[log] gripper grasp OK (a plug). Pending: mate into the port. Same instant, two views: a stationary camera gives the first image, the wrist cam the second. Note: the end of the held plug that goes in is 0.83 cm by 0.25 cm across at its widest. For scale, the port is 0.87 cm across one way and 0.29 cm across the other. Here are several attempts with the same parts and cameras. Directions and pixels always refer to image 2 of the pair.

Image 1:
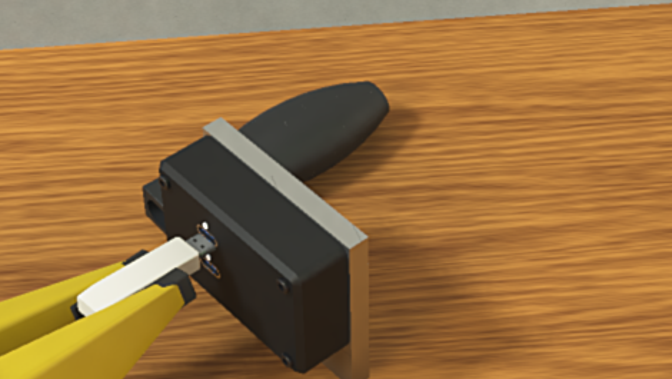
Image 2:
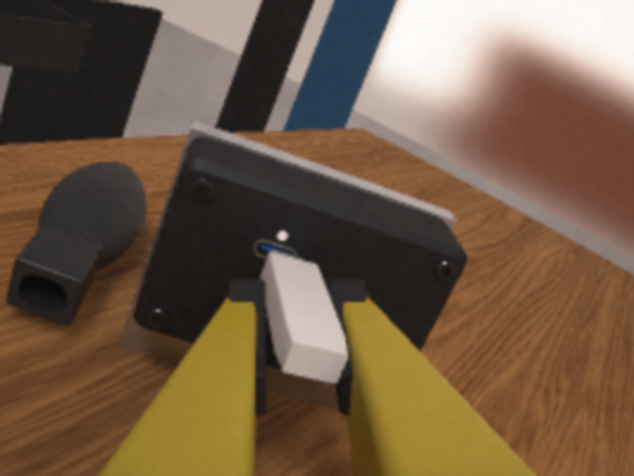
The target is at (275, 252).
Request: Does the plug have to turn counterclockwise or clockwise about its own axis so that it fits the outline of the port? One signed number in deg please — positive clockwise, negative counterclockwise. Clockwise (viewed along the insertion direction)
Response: 2
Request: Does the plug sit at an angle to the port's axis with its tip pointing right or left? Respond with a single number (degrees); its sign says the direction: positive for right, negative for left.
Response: -4
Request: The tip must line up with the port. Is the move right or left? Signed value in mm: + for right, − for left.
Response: -2.0
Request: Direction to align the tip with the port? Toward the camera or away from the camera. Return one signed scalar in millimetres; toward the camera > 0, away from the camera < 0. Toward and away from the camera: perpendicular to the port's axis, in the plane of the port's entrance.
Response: 0.9
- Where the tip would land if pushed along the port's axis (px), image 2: (284, 255)

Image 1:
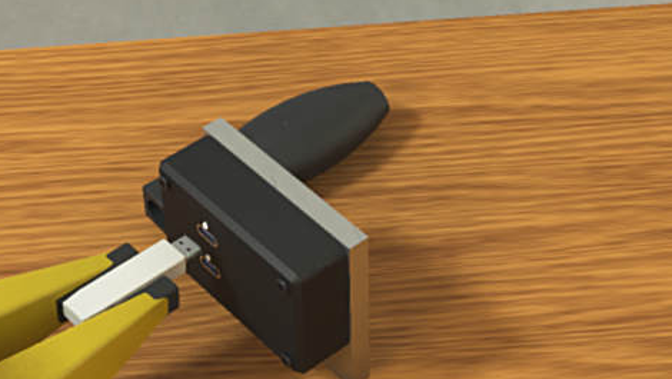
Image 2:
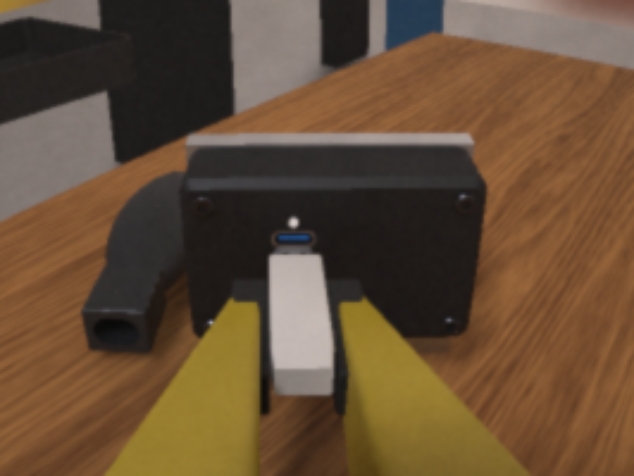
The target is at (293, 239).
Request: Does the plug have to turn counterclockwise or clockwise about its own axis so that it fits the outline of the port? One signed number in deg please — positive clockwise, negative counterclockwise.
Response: -2
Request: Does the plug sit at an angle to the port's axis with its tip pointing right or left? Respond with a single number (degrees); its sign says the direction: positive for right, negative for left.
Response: -2
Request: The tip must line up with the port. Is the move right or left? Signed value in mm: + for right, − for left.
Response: 0.0
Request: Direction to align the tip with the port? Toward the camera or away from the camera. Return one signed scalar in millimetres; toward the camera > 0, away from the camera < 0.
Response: 0.1
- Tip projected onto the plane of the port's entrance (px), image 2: (293, 239)

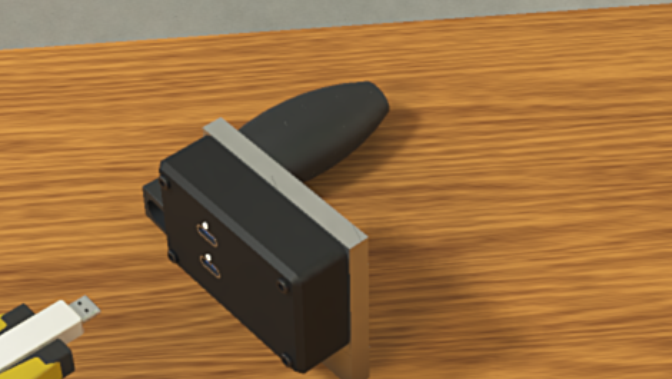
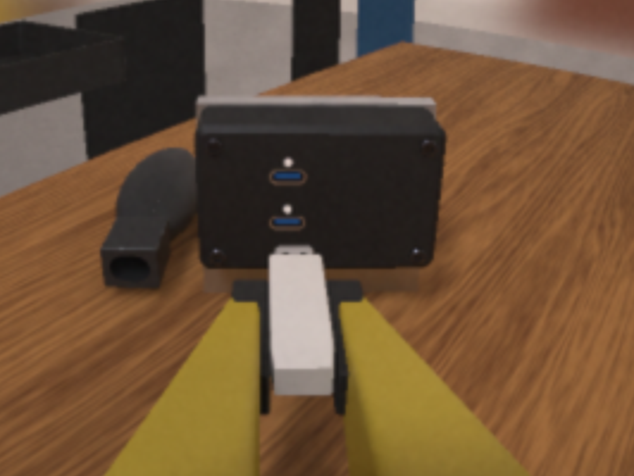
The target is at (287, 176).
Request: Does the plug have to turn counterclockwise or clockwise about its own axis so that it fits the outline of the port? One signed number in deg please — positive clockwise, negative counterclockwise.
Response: 0
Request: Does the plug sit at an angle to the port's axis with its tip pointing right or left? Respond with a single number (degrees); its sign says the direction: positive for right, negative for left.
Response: 0
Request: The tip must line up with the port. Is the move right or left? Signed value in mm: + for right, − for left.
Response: 0.0
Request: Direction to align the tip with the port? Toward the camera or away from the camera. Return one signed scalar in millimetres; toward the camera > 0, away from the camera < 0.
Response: 0.0
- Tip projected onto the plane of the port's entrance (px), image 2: (287, 176)

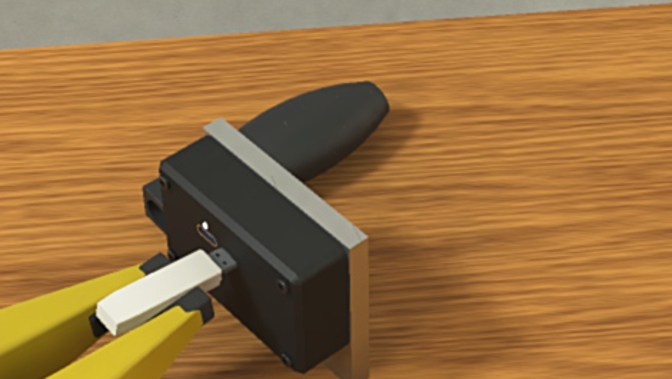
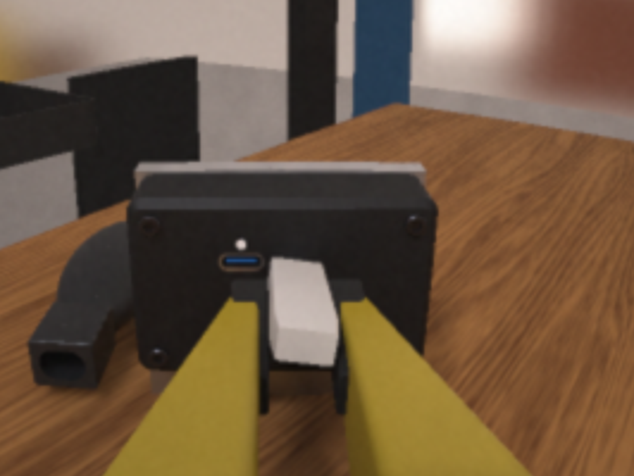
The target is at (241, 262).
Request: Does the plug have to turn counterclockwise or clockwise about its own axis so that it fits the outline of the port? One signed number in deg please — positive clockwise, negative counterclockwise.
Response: -8
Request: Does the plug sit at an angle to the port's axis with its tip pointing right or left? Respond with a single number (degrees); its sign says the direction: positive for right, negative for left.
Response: 0
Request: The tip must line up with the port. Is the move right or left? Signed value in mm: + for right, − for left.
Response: -11.3
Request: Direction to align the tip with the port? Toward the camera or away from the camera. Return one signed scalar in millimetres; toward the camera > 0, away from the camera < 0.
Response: 0.7
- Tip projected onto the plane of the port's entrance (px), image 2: (293, 263)
